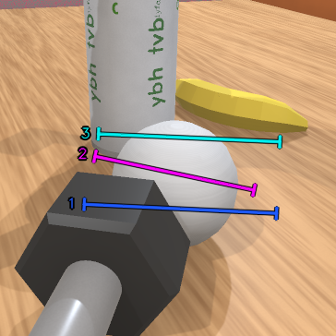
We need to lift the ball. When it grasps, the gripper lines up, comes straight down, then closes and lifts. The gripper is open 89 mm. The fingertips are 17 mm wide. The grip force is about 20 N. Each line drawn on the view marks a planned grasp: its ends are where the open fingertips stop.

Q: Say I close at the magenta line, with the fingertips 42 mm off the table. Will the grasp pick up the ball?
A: Yes
